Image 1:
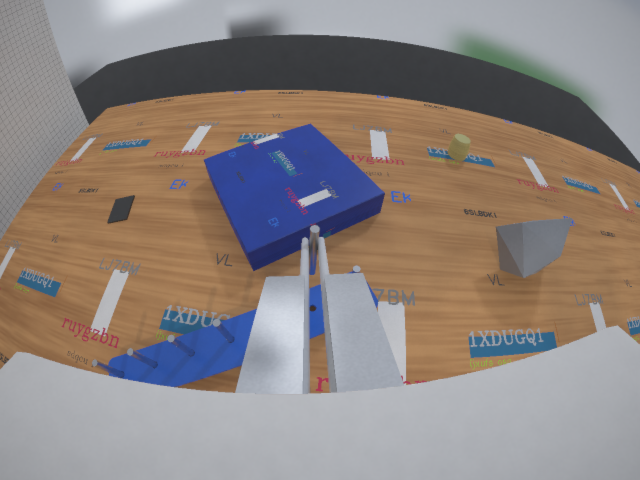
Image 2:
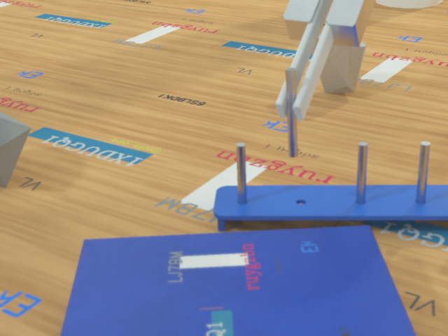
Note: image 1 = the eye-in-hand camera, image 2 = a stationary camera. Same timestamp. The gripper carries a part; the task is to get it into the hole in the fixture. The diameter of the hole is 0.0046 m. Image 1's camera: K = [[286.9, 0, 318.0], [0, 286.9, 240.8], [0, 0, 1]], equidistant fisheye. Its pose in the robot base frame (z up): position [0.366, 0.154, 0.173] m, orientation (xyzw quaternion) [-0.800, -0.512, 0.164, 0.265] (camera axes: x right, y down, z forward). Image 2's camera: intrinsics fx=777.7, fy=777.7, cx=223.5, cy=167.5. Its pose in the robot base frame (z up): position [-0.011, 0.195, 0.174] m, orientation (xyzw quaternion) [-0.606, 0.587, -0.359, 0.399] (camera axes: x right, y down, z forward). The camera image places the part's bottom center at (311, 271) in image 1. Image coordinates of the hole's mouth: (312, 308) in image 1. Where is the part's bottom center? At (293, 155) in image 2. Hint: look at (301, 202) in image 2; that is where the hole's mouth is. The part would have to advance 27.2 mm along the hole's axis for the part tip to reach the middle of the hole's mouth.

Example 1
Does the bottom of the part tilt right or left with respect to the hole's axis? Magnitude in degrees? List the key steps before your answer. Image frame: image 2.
Bottom at (293, 155)
30 mm back along its center line: (290, 88)
If it were straight, that would be at (293, 89)
The difference has a component of 2.6 px left
At about 2.43 px/mm, that's 2.6 / 2.43 = 1.1 mm
Its top leans asin(1.1 / 30) = 2° that way, so its bottom points right
Answer: right, 2 deg

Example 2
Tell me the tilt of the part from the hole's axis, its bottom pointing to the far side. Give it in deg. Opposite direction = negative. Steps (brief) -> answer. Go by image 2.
If it were straight, the part would be seen about 66° from end-on
It's seen about 68° from end-on
Its top leans 68 - 66 = 2° to the far side, so its bottom points to the near side
Answer: -2

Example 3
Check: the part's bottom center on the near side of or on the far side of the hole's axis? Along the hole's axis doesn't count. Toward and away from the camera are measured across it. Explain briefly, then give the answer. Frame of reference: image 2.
Image 2: bottom at (293, 155), hole at (301, 202)
Image 1: bottom at (311, 271), hole at (312, 308)
Let g be the gap along the axis, d the offset away from image 2's camera, and s the offset to the right in image 2
s ≈ -3.6 mm
In image 2 it looks 19.7 mm out along the axis: 0.89 g + 0.46 d = 19.7
In image 1 it looks 19.8 mm out along the axis: 0.39 g - 0.86 d - 0.33 s = 19.8
Solving: g = 27.0 mm, d = -9.4 mm
Answer: near side

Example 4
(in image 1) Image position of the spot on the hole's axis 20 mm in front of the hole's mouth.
(312, 293)

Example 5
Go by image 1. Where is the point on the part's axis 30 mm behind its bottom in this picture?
(314, 239)

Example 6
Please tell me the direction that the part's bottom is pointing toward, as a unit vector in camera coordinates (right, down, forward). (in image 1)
[-0.06, 0.58, 0.82]

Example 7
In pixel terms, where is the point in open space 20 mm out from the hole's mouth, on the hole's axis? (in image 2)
(301, 161)

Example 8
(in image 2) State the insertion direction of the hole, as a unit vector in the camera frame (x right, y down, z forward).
[0.03, 0.90, 0.42]

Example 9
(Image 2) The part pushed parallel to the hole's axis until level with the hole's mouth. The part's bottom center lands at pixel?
(293, 211)

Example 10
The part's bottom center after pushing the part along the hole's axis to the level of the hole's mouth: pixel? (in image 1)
(312, 293)

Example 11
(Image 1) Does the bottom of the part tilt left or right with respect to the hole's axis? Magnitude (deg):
left, 3 deg

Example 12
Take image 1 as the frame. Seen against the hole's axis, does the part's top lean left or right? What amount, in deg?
right, 3 deg
